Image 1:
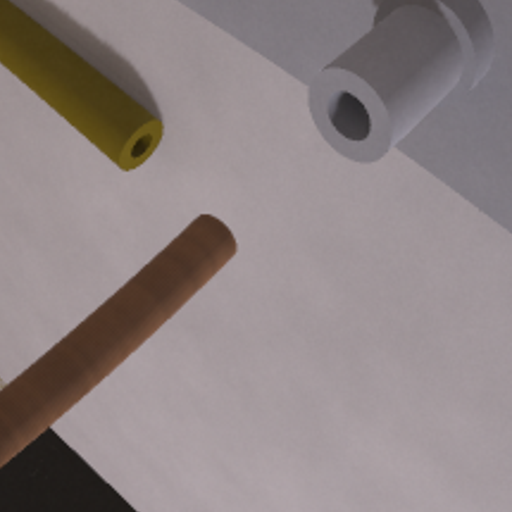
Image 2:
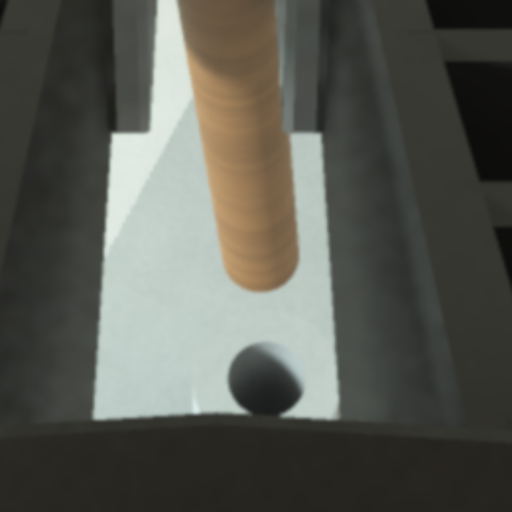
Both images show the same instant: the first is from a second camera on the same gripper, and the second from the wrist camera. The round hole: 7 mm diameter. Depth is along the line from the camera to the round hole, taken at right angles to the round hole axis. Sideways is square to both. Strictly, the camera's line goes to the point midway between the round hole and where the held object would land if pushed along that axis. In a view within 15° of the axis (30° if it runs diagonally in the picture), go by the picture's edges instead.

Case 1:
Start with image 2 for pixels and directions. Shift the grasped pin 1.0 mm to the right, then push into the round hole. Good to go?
No. Tilt the grasped pin's tail end 3.8° to the right and 3.9° further from the camera, pivoting on its leading end. Then make that move, and guide it straight in.
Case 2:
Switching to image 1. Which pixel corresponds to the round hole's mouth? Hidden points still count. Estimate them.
(348, 116)
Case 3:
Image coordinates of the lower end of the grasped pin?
(216, 235)
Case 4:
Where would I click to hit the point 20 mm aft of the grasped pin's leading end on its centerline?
(89, 353)
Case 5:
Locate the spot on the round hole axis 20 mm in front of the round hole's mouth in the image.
(245, 202)
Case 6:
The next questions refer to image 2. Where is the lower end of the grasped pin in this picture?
(260, 255)
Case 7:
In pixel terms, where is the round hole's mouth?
(266, 379)
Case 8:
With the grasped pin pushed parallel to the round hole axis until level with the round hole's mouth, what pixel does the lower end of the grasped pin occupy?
(254, 380)
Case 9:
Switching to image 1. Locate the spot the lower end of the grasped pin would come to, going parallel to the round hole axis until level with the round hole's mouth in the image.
(350, 123)
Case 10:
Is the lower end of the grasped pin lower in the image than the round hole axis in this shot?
Yes
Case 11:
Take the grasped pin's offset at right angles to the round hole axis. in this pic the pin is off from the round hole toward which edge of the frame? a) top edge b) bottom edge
b
